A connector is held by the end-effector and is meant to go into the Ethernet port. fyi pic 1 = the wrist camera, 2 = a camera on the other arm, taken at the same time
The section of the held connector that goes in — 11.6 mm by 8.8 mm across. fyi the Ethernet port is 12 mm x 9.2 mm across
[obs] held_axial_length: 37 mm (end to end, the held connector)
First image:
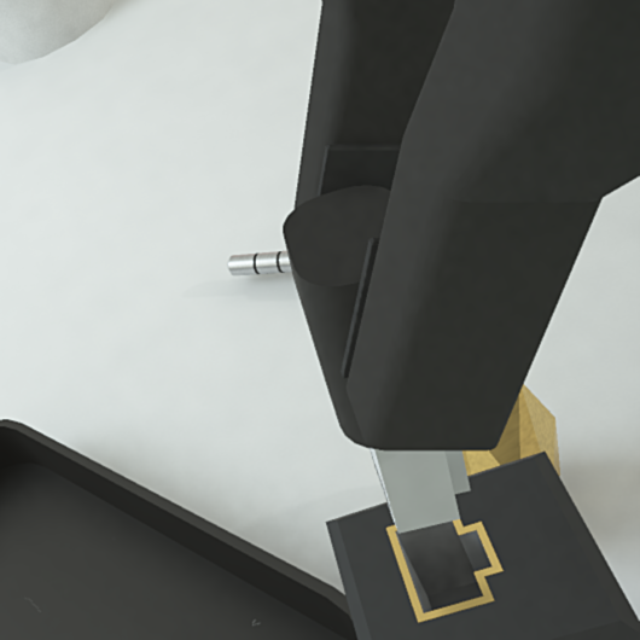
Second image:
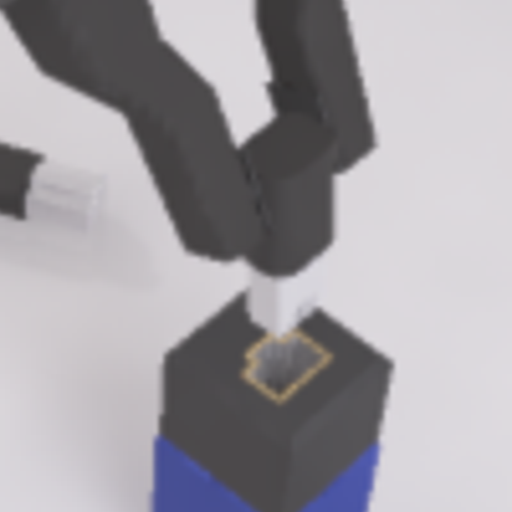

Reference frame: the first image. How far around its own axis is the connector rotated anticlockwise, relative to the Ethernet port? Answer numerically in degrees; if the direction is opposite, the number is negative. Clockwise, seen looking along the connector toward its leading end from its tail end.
0.0
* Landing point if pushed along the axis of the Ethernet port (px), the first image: (447, 559)
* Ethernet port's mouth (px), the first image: (437, 562)

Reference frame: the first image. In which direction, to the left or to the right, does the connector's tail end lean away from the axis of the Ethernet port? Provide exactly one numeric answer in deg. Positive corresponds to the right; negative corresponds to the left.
6.6
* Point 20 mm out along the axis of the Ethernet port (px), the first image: (388, 459)
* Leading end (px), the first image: (413, 487)
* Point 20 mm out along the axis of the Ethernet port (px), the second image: (296, 291)
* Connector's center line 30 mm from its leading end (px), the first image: (361, 286)
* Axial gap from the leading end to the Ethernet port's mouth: 14 mm
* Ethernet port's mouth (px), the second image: (286, 365)

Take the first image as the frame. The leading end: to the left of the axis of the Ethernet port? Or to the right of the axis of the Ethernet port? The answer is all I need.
Right
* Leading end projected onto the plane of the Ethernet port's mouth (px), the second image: (281, 361)
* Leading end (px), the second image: (288, 309)
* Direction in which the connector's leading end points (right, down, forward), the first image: [0.36, 0.77, 0.53]

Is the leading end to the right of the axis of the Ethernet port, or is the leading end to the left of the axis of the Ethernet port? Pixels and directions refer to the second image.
Left

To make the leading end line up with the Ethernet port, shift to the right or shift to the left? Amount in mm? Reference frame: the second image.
Right, 1 mm

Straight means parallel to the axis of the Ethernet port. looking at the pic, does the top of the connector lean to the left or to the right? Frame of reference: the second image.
left

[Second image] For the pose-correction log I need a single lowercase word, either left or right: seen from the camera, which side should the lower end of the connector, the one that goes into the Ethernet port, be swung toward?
left

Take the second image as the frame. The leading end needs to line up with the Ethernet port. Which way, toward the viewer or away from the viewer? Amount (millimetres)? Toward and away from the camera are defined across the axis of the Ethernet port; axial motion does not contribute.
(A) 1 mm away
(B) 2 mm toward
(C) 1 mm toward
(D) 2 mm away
C

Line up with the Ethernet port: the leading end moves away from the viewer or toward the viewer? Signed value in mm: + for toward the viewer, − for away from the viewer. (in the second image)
1
